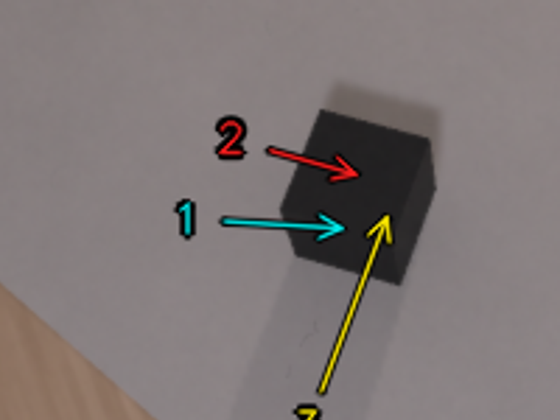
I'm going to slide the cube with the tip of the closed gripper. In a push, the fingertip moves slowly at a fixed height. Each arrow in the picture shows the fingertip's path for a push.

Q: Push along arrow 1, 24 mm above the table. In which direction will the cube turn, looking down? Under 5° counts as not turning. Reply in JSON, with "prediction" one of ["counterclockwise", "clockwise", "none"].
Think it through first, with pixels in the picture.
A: The push goes from [224, 221] to [341, 228].
In the picture, it goes mostly right.
The center of mass is at [361, 198]. Projected to the push's height, it's at [359, 190].
The push's line passes below the center of mass.
Pushing right, below the center of mass, turns it counterclockwise.
Answer: {"prediction": "counterclockwise"}
